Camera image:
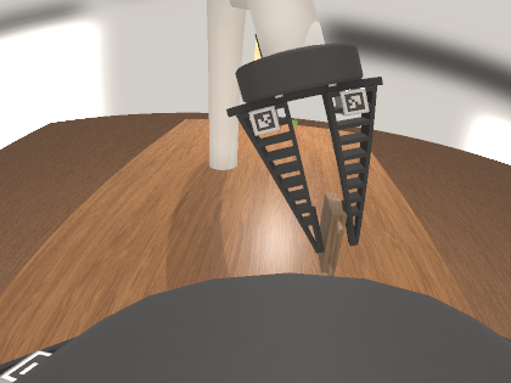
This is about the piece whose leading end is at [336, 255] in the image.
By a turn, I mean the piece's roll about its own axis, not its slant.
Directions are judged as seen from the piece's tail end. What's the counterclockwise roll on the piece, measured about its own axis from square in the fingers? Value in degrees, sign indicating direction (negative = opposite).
19.4
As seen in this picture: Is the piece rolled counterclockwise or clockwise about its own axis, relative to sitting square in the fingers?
Clockwise
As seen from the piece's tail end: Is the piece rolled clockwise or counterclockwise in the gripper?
Counterclockwise
